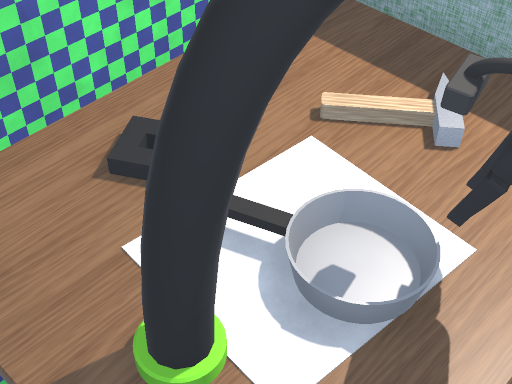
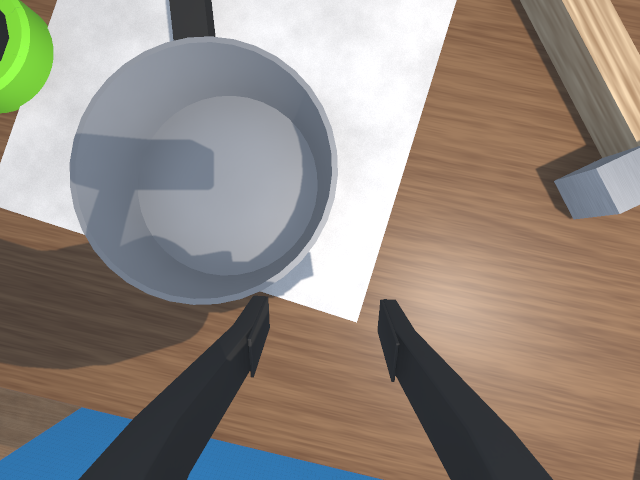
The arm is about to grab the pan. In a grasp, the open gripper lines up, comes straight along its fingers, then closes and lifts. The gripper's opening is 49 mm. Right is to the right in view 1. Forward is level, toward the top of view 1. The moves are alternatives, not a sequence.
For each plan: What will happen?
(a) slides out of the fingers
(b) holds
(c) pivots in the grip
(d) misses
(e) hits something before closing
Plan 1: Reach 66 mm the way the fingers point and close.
e
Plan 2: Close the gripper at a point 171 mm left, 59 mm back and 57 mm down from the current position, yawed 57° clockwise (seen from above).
c
